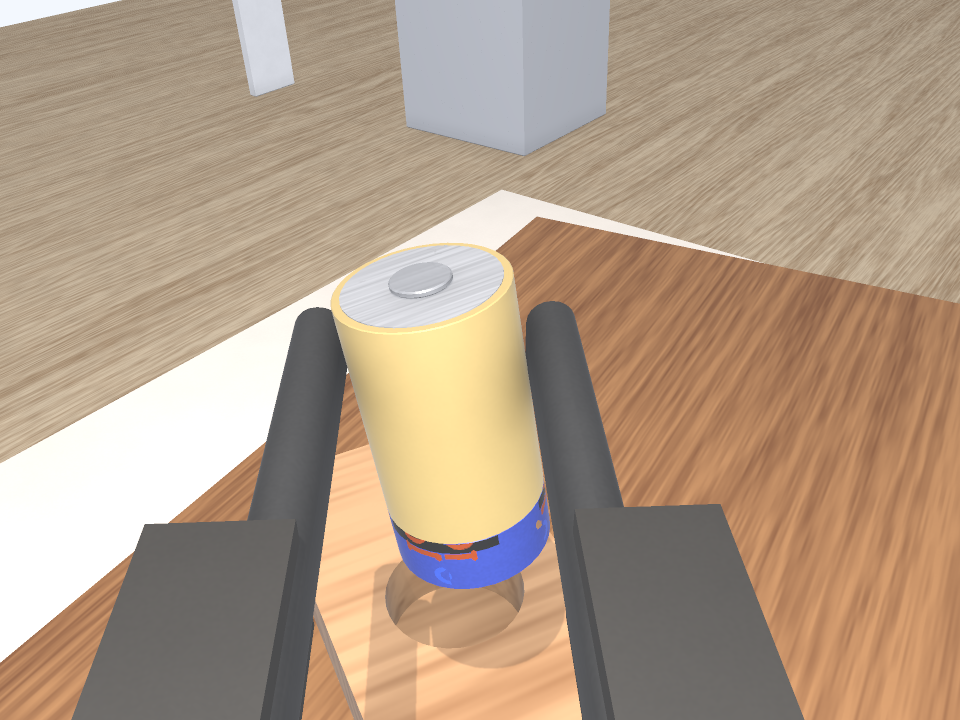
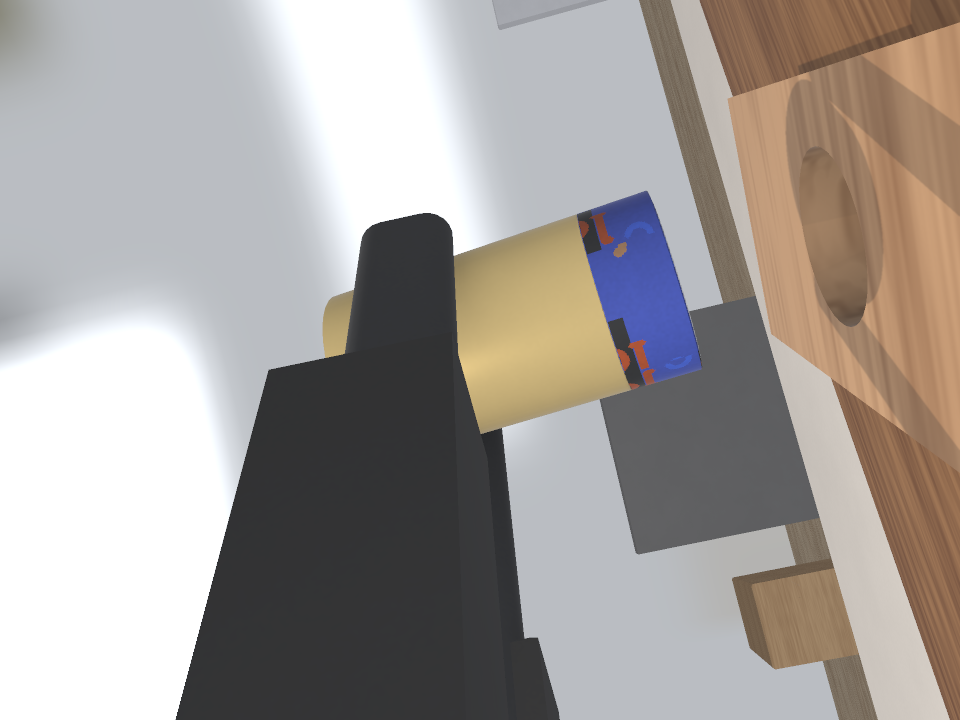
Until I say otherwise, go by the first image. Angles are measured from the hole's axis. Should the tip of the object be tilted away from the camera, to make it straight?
Yes
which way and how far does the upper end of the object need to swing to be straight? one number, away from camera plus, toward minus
-2°
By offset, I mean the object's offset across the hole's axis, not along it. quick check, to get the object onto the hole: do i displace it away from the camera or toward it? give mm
away from the camera, 11.1 mm
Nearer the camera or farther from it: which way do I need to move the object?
Farther from it.
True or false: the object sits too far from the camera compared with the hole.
False
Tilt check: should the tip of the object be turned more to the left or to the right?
left
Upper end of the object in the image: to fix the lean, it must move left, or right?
right
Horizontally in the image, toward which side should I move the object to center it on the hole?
The left.
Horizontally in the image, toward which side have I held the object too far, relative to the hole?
The right.
